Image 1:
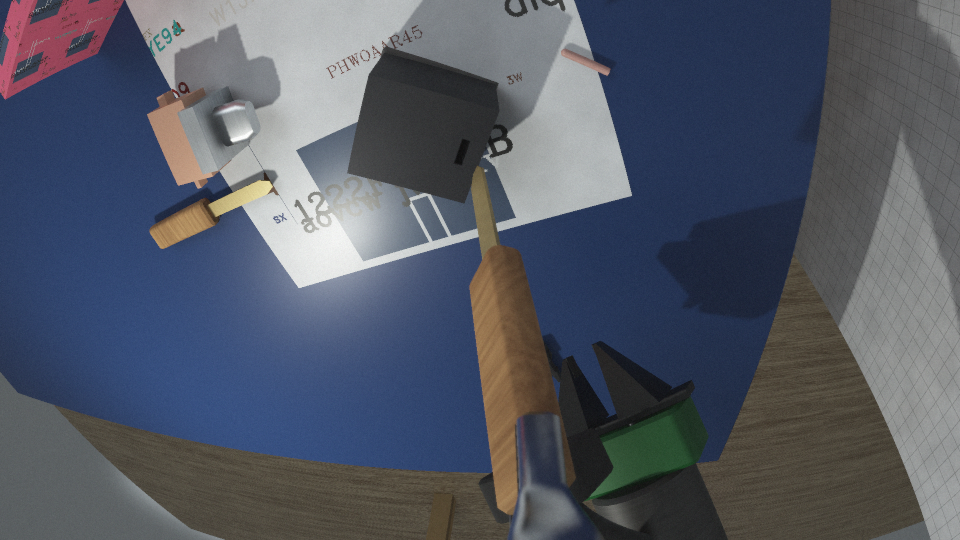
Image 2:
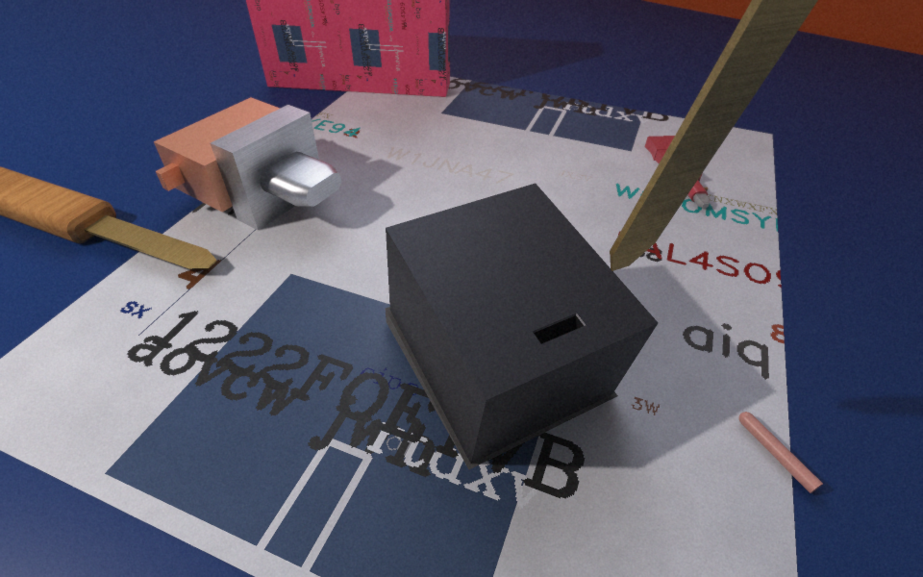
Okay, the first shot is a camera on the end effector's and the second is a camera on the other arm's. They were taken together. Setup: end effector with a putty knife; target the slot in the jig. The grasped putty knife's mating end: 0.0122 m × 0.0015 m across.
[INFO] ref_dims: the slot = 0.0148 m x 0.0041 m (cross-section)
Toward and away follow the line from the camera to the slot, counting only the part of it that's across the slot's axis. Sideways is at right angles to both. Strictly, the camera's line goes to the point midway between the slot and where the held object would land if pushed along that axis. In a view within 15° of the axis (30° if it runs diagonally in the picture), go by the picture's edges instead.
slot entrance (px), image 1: (462,152)
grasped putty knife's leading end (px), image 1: (475,170)
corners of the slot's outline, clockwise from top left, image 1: (462,139), (470,141), (461,165), (454,163)
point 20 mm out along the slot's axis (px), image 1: (461,170)
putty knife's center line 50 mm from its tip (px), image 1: (487,234)
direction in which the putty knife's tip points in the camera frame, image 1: [-0.11, -0.65, 0.75]
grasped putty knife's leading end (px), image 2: (620,267)
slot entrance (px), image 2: (559,328)
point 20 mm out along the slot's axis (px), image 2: (576,284)
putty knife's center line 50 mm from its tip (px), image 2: (732,86)
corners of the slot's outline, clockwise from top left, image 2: (534,331), (576,314), (584,325), (541,343)
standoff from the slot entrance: 29 mm
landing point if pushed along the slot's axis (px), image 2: (588,333)
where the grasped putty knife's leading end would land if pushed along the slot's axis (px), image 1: (475,144)
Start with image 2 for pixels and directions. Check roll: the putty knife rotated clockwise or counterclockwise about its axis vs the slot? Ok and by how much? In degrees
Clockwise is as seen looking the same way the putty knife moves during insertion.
clockwise, 3.2 deg
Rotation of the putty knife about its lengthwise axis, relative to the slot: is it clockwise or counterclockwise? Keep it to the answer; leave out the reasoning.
clockwise
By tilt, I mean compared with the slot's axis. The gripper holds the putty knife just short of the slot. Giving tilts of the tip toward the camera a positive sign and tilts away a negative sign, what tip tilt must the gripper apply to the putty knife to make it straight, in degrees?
+2.6°
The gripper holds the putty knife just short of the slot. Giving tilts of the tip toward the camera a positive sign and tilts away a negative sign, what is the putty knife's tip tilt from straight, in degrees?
-2.6°
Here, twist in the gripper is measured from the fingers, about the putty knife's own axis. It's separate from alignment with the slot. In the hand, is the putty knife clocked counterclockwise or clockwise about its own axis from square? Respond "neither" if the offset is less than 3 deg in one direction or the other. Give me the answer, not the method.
clockwise
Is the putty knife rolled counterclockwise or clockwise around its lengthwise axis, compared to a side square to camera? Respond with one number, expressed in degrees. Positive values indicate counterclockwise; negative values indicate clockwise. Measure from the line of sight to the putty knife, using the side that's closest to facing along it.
-32.7
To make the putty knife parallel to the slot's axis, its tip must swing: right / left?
right
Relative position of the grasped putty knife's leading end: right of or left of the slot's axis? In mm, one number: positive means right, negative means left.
8
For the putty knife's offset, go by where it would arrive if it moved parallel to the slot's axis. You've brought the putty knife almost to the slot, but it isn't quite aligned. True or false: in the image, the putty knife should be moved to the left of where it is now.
True
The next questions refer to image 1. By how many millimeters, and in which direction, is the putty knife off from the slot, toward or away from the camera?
5 mm toward the camera
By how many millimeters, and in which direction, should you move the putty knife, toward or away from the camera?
5 mm away from the camera
